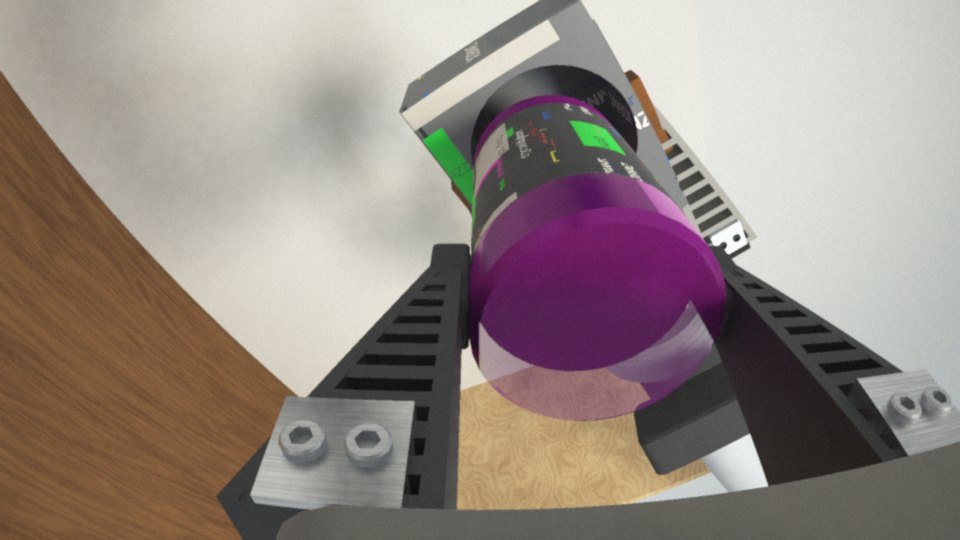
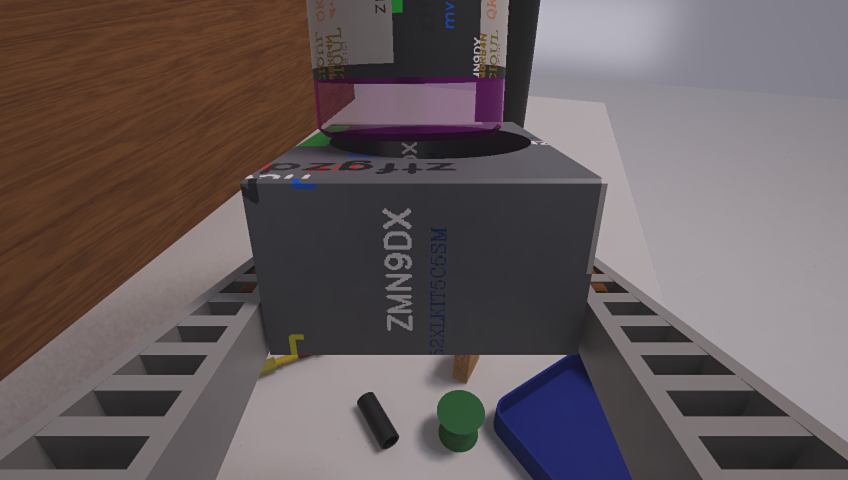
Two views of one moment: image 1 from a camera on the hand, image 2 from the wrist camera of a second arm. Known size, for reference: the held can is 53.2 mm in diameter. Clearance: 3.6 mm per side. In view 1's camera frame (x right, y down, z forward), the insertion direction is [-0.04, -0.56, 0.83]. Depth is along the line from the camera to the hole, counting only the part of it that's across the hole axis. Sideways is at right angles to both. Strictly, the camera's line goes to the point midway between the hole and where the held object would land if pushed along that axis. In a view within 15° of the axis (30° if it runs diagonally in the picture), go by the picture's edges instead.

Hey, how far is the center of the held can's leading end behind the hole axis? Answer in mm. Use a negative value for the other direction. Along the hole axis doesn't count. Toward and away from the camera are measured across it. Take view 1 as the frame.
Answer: +4
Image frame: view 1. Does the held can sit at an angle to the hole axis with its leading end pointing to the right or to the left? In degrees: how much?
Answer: Right, 1.1°
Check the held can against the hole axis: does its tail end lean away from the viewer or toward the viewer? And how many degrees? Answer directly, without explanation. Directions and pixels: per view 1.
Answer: Toward, 3.5°
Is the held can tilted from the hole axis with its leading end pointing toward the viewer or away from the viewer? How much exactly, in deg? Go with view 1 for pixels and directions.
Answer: Away, 3.5°
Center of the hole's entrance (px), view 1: (556, 148)
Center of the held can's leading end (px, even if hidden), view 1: (548, 166)
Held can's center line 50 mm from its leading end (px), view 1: (570, 230)
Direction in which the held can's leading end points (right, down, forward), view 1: [0.00, -0.52, 0.86]
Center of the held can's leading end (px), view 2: (410, 133)
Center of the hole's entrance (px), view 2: (430, 138)
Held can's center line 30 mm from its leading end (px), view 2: (408, 19)
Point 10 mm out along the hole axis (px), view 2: (430, 104)
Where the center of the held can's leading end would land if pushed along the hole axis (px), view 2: (410, 140)
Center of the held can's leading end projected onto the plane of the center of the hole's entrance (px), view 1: (547, 164)
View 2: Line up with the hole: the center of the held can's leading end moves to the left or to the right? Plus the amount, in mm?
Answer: Right, 6 mm
